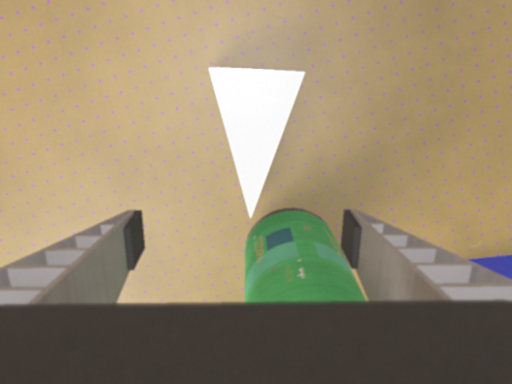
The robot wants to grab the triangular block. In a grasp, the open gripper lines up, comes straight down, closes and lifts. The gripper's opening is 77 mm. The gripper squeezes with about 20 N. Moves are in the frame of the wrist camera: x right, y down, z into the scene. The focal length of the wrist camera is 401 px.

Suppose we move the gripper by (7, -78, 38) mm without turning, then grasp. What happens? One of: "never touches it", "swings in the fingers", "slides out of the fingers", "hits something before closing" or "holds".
holds

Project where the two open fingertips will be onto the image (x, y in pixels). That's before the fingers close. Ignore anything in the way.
(180, 59) and (339, 60)

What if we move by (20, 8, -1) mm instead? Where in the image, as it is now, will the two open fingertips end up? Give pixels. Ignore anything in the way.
(195, 249) and (394, 248)

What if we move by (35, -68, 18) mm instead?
(236, 67) and (413, 68)

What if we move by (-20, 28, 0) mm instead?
(93, 301) and (291, 299)

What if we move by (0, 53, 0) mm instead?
(144, 364) and (341, 362)

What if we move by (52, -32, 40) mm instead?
(274, 155) and (430, 156)

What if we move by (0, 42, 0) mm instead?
(144, 337) and (341, 334)

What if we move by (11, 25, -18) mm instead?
(162, 307) and (385, 305)
